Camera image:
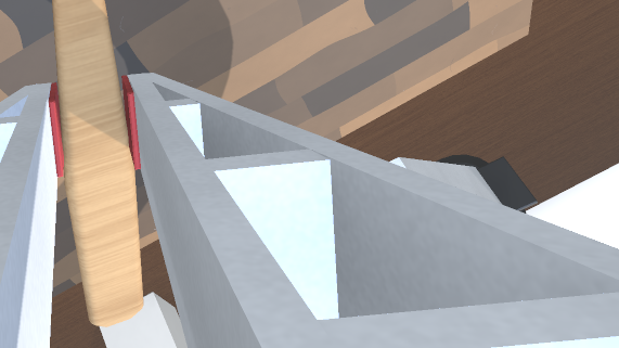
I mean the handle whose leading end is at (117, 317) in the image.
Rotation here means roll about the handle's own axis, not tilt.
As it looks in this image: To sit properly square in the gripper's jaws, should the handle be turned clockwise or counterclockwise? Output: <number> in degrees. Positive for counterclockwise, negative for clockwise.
-15
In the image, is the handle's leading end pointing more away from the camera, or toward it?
away
